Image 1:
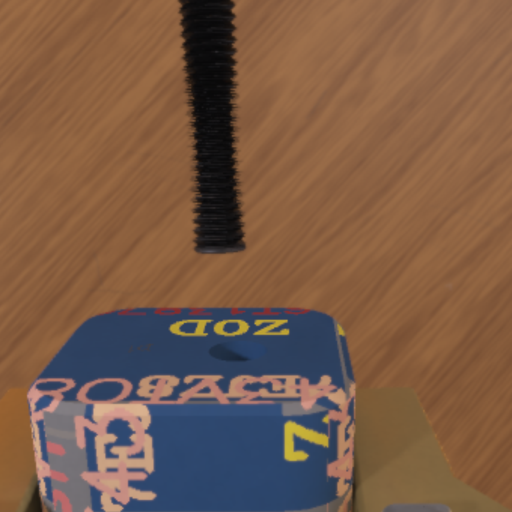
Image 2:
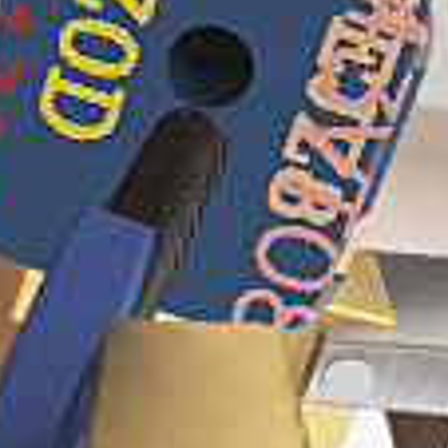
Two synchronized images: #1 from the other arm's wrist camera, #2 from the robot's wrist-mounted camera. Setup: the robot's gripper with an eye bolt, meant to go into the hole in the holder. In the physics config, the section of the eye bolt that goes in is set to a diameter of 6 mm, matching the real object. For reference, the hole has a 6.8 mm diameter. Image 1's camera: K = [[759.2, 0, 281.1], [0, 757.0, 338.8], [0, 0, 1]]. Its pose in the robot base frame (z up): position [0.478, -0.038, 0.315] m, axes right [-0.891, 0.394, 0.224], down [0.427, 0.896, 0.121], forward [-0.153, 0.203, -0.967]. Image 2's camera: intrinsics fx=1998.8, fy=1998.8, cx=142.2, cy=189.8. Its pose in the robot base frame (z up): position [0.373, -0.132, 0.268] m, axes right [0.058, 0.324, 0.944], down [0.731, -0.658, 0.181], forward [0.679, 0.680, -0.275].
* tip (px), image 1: (220, 250)
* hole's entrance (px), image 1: (238, 350)
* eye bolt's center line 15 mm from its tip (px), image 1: (212, 108)
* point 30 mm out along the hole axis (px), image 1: (230, 76)
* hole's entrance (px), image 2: (209, 67)
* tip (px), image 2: (190, 144)
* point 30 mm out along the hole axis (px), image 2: (167, 226)
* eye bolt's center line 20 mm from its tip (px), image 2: (128, 260)
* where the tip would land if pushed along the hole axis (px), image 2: (205, 87)
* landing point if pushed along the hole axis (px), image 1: (223, 351)
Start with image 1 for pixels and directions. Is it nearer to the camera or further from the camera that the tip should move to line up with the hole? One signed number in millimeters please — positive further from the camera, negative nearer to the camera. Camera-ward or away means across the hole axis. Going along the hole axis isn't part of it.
0.1
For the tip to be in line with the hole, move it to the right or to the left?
right
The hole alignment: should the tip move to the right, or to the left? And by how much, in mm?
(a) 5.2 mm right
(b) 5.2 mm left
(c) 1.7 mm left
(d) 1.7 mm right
d
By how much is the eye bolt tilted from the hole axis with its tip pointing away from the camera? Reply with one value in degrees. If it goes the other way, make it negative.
-5.4
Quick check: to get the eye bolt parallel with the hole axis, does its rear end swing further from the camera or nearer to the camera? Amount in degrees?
5.4° nearer
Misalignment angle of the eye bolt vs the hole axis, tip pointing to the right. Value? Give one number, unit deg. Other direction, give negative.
1.2
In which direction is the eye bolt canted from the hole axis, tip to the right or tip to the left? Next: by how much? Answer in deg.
1.2° right
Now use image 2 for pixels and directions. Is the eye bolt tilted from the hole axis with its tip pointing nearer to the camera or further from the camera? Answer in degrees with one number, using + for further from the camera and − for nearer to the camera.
-1.3
